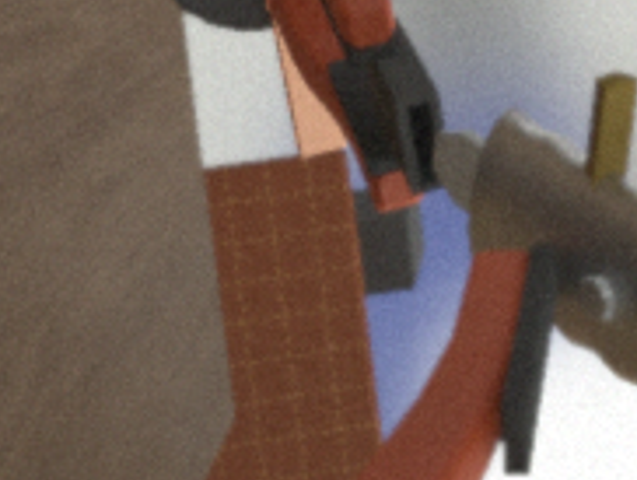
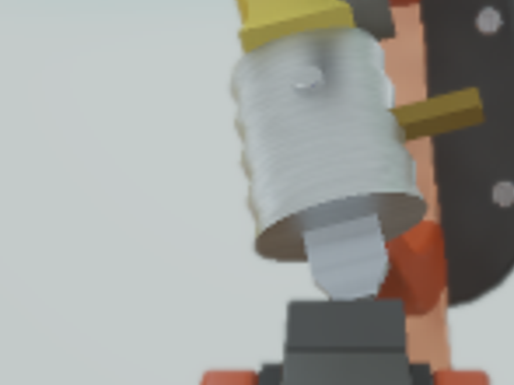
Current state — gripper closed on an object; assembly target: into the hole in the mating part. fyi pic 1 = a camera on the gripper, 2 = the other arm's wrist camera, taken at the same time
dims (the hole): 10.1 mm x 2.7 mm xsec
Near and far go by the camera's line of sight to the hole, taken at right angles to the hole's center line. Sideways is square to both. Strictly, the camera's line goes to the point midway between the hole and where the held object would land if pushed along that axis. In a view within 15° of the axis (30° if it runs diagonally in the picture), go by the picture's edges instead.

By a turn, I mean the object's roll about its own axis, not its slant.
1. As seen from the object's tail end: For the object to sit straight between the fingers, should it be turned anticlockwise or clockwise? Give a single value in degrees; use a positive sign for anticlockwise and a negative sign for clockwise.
13
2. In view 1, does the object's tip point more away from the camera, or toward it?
away
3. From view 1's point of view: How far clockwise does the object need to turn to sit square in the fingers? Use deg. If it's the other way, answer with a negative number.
-13
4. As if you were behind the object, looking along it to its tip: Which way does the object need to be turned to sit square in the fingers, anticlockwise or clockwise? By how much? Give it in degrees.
13 degrees anticlockwise
